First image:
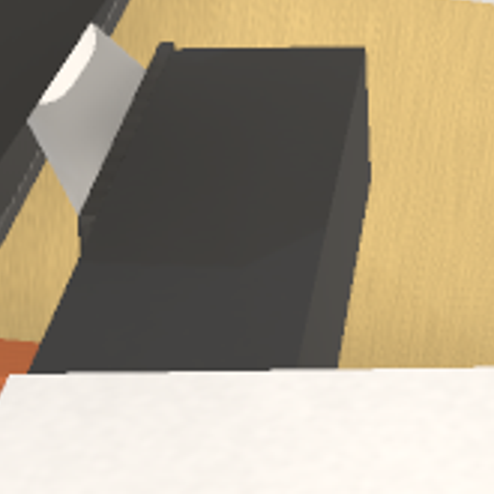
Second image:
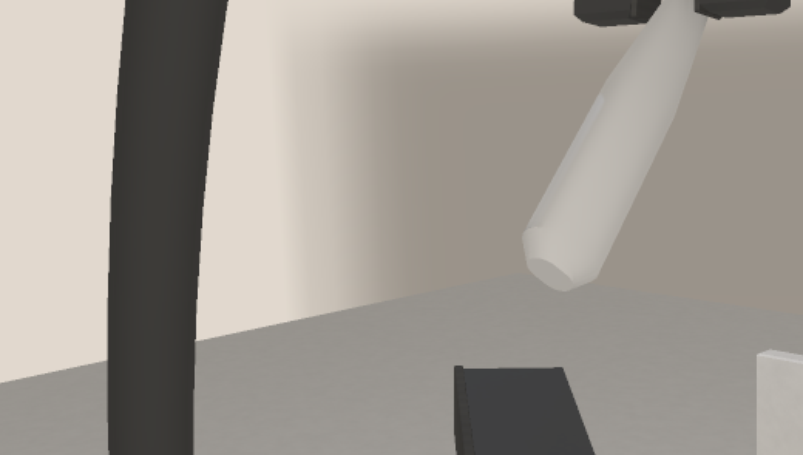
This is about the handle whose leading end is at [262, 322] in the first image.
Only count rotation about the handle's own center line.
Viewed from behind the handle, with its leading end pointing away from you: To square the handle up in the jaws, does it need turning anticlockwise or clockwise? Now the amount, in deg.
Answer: anticlockwise, 28 degrees

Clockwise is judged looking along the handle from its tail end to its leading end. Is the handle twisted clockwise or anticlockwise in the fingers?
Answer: clockwise

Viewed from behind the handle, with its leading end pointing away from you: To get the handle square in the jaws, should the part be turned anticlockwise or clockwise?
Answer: anticlockwise

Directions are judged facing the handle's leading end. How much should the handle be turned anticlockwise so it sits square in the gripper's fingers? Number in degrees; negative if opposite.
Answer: -28
